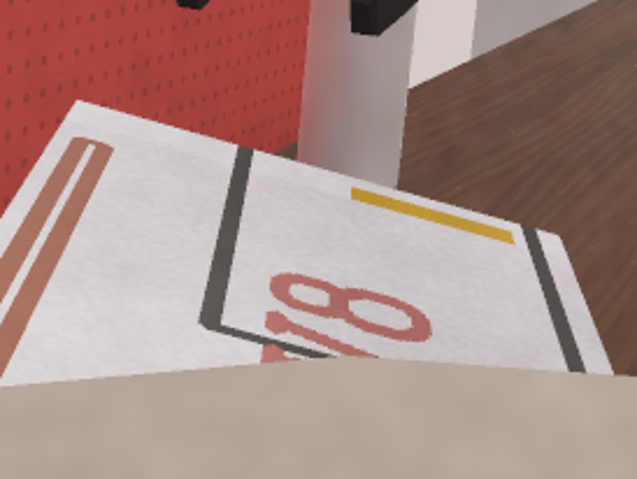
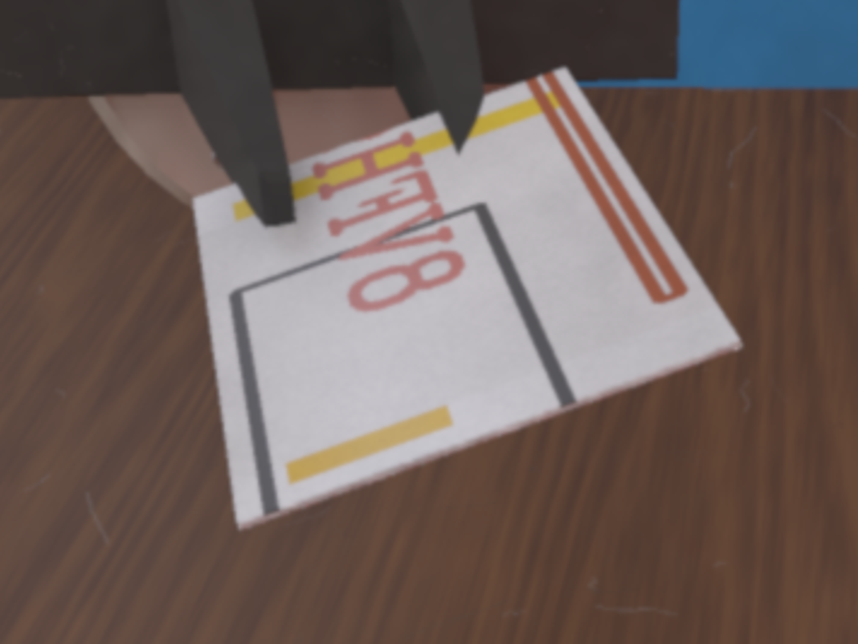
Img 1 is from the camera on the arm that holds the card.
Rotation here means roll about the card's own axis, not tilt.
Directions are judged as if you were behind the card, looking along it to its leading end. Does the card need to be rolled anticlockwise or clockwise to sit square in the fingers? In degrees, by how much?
anticlockwise, 17°
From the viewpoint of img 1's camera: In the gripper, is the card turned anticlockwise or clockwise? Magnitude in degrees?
clockwise, 17°
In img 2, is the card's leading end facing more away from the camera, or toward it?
toward
